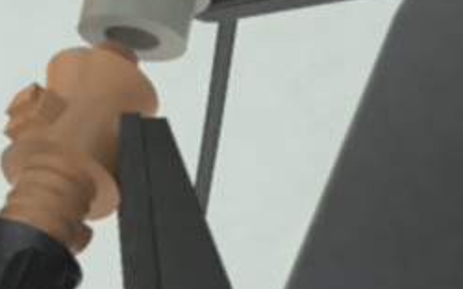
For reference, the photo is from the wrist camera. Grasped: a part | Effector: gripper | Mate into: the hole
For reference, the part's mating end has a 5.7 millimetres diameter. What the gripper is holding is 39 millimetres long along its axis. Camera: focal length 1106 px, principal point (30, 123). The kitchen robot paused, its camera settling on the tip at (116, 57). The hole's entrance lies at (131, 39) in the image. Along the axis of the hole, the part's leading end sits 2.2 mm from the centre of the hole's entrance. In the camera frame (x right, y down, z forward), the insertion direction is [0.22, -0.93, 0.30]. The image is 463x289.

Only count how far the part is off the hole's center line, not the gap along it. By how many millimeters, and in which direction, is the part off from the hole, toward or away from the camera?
1 mm away from the camera

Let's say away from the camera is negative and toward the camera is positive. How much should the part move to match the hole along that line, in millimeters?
+1 mm

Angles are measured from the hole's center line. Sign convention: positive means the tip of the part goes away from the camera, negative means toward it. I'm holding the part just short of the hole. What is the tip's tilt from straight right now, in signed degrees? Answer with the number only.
19

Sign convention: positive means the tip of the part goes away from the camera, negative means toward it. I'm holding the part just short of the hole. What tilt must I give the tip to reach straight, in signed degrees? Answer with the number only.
-19

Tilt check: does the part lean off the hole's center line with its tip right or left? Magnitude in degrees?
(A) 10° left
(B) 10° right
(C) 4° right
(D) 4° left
B

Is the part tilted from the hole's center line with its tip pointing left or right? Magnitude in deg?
right, 10°
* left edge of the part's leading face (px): (93, 49)
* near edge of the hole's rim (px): (134, 28)
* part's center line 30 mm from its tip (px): (18, 267)
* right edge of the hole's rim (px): (159, 44)
